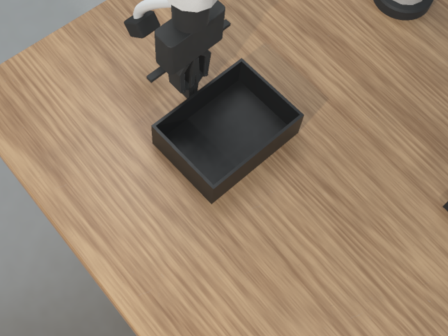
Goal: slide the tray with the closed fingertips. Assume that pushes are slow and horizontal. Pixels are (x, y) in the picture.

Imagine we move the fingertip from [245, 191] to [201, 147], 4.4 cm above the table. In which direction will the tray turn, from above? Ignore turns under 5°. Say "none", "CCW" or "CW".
CW
